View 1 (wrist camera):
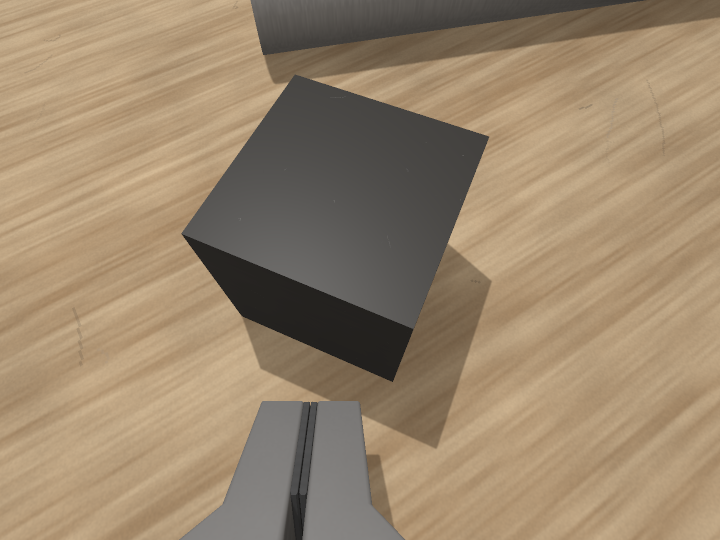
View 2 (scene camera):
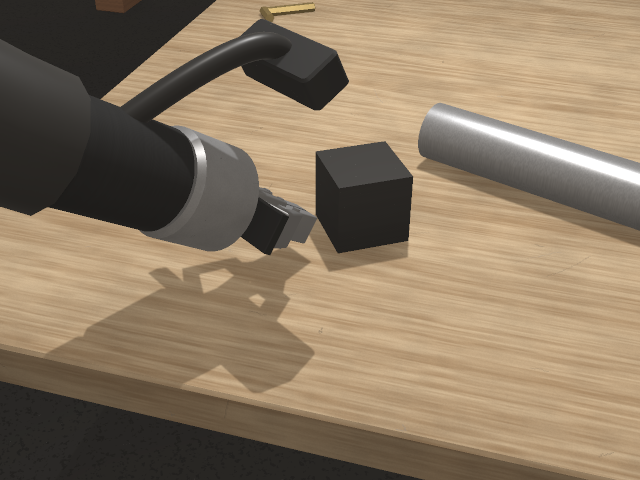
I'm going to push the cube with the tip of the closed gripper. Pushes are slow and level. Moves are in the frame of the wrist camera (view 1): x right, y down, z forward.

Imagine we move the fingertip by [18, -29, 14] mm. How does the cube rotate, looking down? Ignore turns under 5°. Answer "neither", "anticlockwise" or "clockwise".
anticlockwise

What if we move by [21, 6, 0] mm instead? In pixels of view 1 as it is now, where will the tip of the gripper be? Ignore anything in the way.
[407, 457]

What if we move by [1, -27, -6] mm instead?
[314, 313]

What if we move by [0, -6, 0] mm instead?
[312, 406]

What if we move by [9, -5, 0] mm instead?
[351, 407]
